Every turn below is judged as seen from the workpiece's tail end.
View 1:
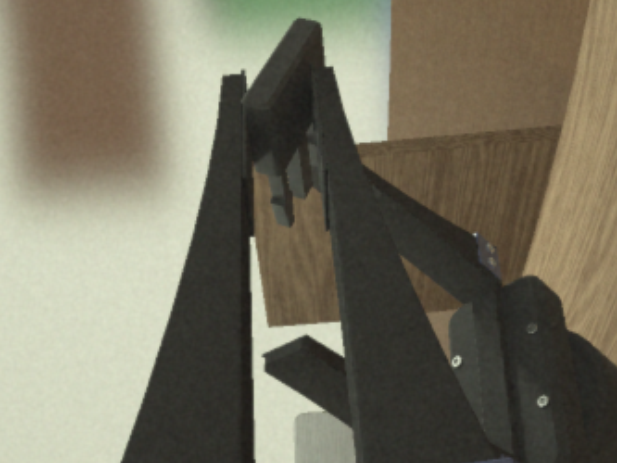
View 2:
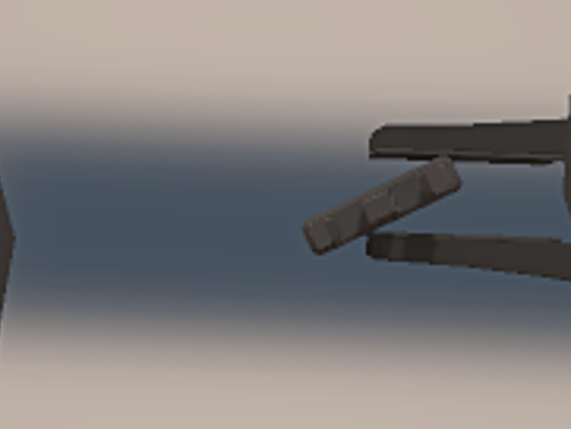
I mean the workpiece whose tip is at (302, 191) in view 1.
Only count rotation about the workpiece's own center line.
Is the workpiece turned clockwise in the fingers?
yes
